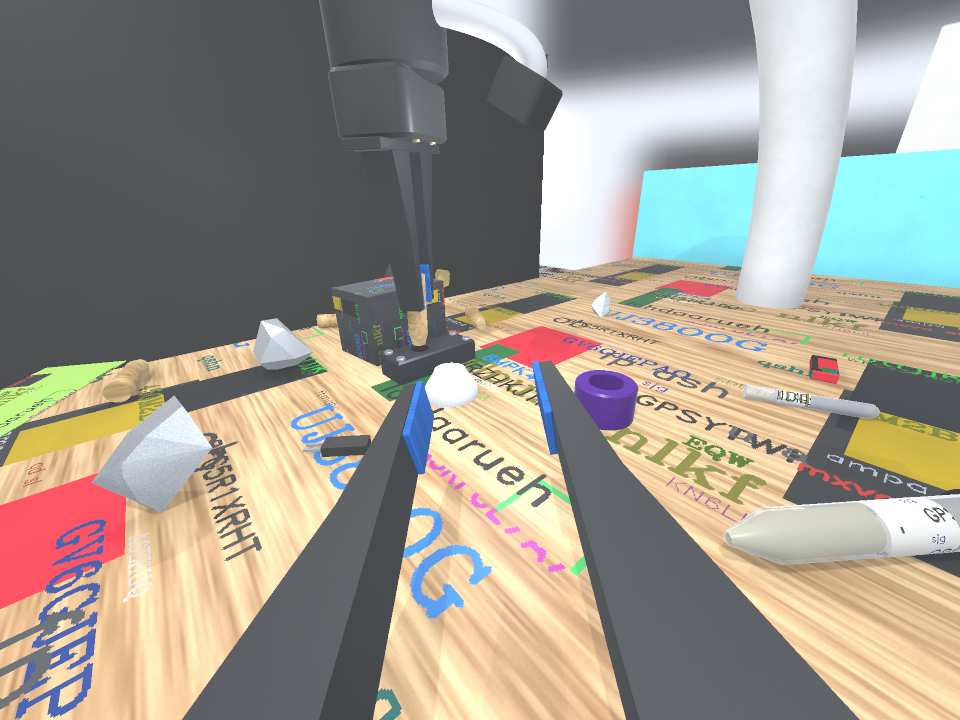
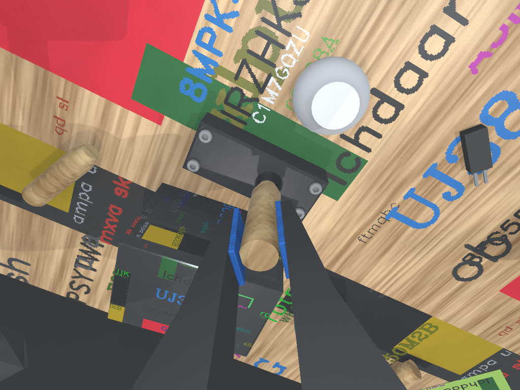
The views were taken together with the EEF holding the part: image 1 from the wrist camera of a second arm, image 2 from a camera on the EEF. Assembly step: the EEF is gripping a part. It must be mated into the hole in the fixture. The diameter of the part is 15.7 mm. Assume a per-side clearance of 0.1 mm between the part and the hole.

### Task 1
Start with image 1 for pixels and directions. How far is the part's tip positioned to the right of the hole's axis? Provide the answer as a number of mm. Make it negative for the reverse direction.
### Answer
-0.3
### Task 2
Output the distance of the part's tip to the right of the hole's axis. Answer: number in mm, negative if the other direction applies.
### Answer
-0.3
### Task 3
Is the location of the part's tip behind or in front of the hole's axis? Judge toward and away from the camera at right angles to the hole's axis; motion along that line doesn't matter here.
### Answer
Behind
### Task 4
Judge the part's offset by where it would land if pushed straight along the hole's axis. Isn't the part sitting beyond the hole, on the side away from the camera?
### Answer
Yes
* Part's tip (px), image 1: [419, 343]
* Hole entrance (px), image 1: [419, 348]
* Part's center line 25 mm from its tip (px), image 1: [417, 315]
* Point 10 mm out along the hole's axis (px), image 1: [418, 337]
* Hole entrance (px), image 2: [268, 184]
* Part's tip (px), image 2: [267, 188]
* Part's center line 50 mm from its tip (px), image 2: [260, 243]
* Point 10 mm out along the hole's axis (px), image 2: [267, 192]
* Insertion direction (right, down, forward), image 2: [0.07, -0.50, 0.86]
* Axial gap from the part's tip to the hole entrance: 3.9 mm
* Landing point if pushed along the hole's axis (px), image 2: [267, 185]
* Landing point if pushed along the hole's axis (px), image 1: [419, 347]
